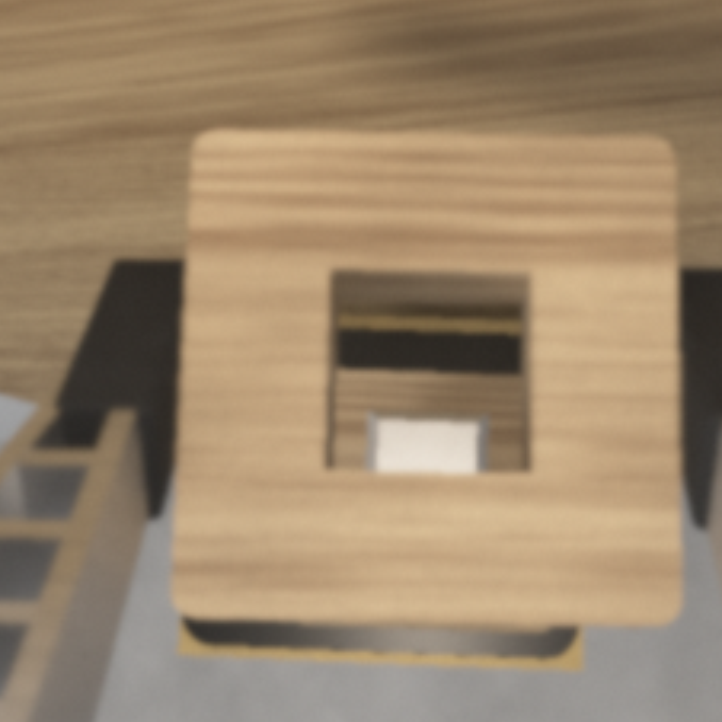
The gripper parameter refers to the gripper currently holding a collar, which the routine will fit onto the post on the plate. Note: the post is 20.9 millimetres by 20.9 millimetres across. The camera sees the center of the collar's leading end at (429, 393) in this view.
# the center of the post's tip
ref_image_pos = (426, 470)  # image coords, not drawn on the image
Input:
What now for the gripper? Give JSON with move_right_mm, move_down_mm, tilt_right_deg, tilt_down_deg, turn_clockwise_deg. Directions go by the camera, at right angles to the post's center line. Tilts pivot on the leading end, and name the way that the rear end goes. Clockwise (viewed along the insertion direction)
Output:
{"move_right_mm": -0.3, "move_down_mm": -0.1, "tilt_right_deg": 0, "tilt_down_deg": 0, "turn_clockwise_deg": 1}
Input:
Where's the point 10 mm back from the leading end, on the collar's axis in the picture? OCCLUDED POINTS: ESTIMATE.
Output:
(429, 378)
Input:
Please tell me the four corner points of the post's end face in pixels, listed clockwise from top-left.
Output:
(378, 419), (477, 423), (474, 521), (374, 518)
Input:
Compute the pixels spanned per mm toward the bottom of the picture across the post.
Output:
5.8
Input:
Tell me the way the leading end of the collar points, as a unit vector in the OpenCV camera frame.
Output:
[0.01, 0.19, 0.98]
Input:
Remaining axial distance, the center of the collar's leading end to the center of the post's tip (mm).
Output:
Can't tell exactly when looking along the axis: roughly 67 to 93 mm. A side view would help.
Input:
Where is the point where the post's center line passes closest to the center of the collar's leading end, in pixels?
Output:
(426, 393)
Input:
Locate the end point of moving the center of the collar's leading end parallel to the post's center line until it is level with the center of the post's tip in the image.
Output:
(427, 470)
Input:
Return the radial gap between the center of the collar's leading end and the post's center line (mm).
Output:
0.3 mm
